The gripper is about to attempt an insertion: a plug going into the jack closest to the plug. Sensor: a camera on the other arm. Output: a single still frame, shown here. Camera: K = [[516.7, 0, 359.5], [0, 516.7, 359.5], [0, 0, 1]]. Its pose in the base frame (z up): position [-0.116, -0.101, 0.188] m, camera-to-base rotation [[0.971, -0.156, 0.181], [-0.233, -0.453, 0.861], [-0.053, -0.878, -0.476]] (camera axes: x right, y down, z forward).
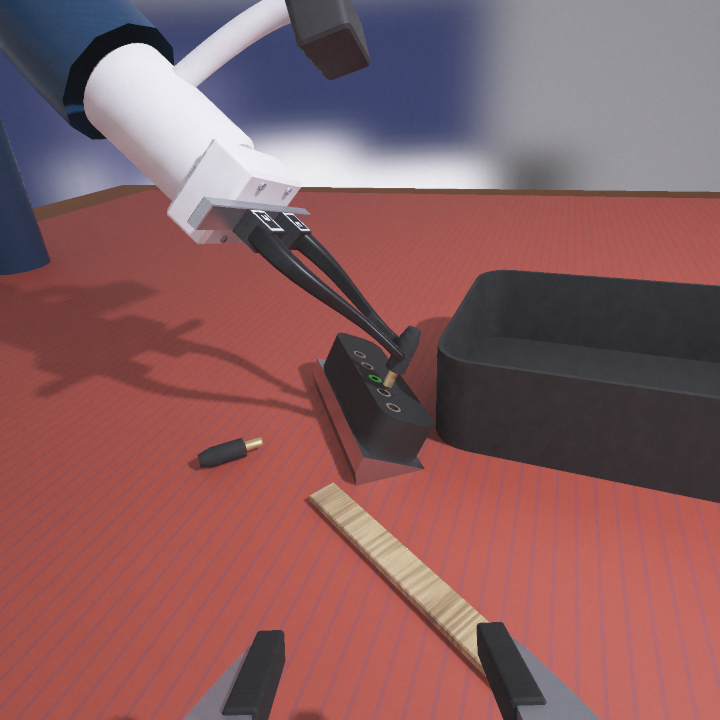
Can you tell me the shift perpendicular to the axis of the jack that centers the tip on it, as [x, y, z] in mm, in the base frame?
[0.0, 0.0, 0.0]
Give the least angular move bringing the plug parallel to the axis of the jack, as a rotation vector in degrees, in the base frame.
[0, 0, 0]
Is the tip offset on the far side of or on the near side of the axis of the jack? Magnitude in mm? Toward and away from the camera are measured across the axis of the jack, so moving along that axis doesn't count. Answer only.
0.0 mm
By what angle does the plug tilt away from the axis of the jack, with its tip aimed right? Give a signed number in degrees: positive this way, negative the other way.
0
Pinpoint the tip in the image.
[386, 386]
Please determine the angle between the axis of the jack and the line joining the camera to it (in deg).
69°
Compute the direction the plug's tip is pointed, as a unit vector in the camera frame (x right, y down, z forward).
[-0.39, 0.86, 0.32]
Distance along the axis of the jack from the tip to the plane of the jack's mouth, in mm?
3.9 mm
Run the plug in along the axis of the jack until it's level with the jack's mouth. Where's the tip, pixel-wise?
[383, 392]
